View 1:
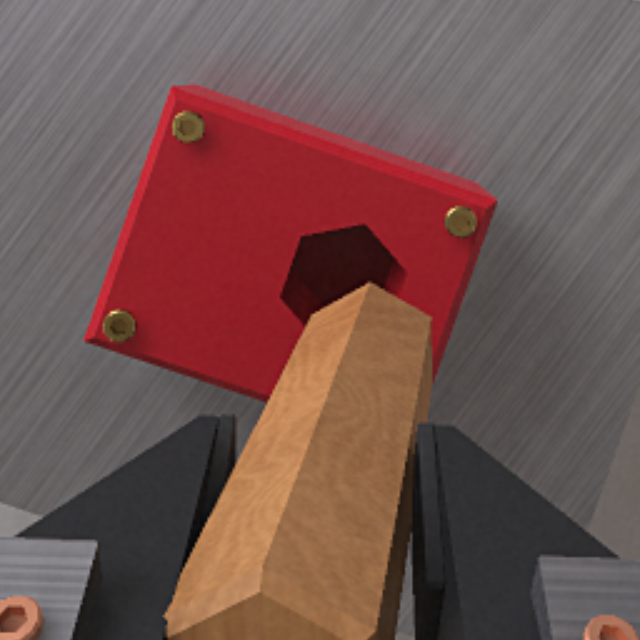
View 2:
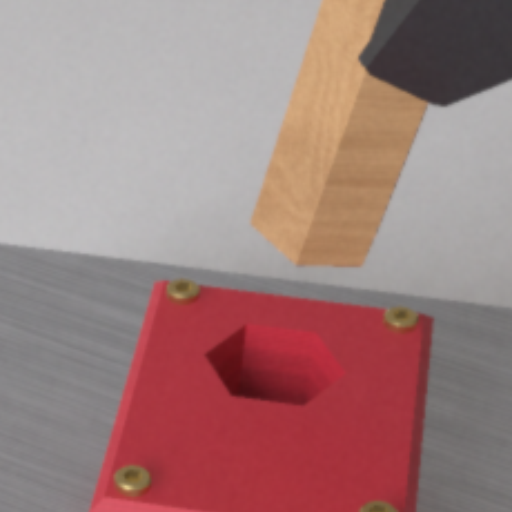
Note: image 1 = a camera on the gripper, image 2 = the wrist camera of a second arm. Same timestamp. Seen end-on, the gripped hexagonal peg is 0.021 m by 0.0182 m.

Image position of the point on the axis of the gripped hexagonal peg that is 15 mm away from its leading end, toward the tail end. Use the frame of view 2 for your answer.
(341, 152)

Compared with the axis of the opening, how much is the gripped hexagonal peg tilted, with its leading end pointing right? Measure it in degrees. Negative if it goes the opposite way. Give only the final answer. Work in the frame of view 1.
9

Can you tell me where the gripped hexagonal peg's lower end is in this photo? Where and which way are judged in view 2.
(313, 231)

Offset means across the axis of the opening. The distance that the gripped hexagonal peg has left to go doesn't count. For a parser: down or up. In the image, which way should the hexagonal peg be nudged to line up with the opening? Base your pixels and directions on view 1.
up

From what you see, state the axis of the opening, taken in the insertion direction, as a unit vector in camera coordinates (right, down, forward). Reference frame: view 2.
[0.00, 0.70, 0.71]

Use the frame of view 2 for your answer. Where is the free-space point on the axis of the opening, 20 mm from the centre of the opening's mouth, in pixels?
(288, 257)

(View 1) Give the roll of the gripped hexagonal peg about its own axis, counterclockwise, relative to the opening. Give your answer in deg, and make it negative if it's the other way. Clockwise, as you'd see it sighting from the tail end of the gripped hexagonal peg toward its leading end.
21

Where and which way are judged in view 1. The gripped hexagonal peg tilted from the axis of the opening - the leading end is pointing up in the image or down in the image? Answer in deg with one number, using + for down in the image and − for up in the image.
-7

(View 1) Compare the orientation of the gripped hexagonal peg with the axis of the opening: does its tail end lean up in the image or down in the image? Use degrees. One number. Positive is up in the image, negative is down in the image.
-7

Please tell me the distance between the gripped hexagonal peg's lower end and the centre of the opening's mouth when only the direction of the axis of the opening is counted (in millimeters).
21 mm

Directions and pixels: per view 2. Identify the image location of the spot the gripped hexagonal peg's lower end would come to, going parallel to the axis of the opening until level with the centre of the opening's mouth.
(296, 344)

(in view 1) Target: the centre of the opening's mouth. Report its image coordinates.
(343, 285)

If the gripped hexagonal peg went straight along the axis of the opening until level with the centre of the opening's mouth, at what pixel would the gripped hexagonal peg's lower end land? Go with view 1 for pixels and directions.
(369, 311)

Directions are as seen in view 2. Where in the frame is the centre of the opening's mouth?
(274, 363)

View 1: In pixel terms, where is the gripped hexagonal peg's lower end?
(373, 345)

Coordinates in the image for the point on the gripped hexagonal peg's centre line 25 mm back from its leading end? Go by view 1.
(348, 423)

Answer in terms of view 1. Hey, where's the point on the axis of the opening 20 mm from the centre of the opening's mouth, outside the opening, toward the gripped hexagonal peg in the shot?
(343, 313)

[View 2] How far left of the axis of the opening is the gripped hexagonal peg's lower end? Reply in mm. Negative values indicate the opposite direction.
-3

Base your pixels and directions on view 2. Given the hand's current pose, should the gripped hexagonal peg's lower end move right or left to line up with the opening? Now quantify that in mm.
Left, 3 mm

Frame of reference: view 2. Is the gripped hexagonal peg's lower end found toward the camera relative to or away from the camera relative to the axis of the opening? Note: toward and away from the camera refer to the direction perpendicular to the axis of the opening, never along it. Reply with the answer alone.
Away

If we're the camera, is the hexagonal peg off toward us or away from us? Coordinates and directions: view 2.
away from us
